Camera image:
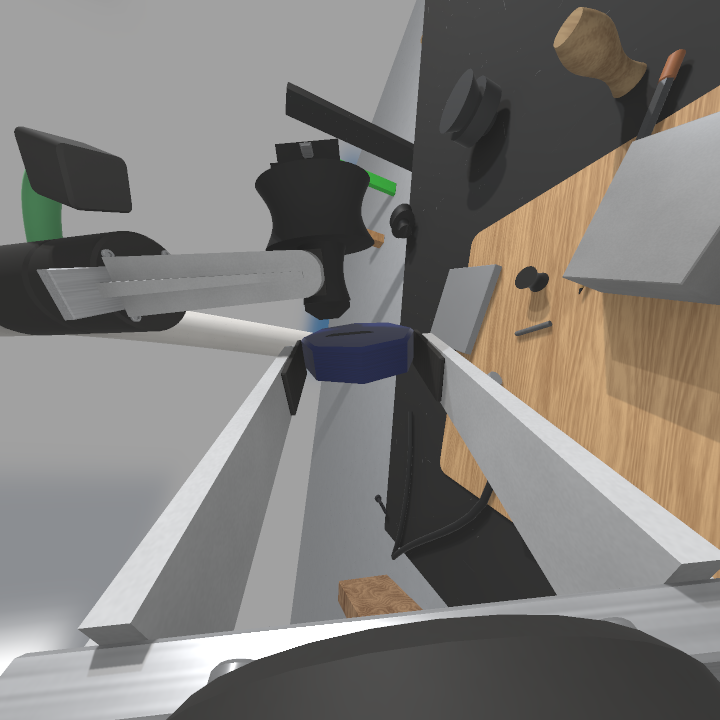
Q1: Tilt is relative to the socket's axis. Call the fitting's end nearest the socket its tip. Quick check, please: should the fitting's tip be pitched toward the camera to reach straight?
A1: No
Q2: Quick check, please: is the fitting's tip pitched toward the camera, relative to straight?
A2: Yes
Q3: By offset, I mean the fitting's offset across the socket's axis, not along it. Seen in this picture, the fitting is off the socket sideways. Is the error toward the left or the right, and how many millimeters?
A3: Toward the left, 10 mm
